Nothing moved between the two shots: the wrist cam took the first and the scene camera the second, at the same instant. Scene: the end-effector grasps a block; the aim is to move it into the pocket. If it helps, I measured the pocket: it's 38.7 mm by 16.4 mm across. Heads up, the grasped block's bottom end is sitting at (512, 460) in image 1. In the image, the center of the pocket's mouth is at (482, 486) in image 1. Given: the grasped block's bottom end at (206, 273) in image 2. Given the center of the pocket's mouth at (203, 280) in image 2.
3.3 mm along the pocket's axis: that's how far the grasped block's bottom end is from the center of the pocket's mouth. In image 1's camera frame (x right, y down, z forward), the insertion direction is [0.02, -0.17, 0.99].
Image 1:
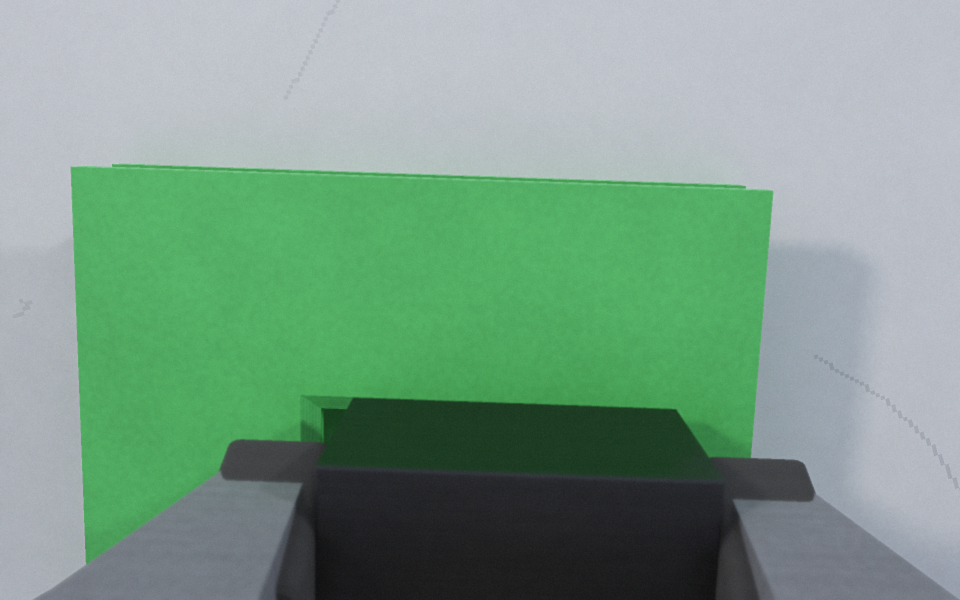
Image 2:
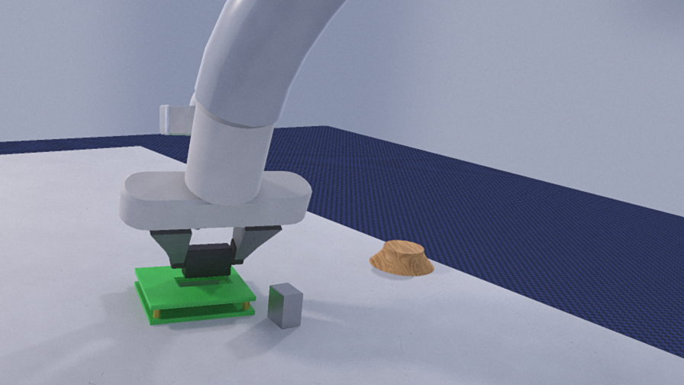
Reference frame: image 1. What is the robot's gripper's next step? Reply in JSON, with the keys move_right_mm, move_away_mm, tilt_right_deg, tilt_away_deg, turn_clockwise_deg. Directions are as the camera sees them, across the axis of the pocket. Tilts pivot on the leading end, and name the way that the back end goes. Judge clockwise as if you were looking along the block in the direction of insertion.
{"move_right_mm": -3.3, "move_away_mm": 4.3, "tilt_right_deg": 0, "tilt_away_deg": 0, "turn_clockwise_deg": 0}
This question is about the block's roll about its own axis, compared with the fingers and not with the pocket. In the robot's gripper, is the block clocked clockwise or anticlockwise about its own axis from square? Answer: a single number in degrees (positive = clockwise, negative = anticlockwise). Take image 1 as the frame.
0
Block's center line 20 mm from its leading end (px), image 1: (515, 534)
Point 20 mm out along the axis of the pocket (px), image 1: (480, 561)
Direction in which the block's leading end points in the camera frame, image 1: [0.02, -0.17, 0.99]
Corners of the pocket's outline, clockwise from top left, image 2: (176, 278), (224, 274), (230, 282), (180, 286)
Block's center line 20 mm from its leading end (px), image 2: (207, 250)
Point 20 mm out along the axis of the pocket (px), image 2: (204, 256)
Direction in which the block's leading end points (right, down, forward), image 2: [-0.10, 0.96, 0.24]
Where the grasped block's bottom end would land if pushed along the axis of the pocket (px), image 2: (206, 277)
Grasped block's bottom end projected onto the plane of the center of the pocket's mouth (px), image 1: (511, 451)
